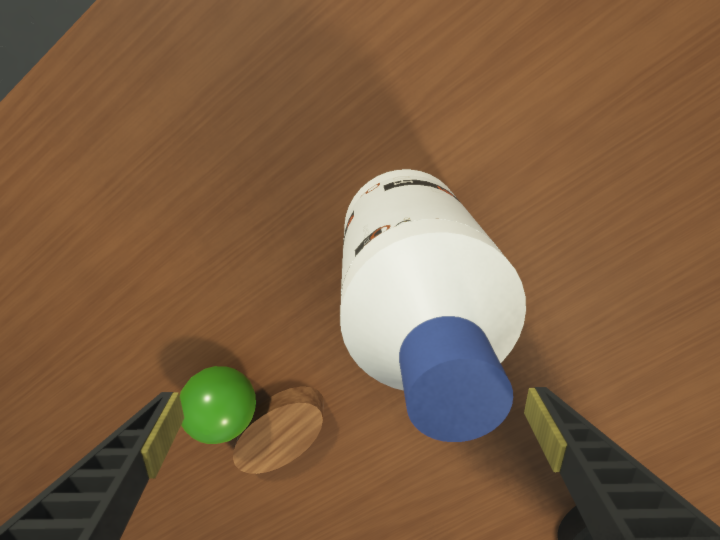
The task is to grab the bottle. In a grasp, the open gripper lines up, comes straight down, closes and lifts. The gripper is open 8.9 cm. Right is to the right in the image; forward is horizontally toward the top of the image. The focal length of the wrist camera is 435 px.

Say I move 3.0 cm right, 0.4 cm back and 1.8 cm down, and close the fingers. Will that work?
Yes
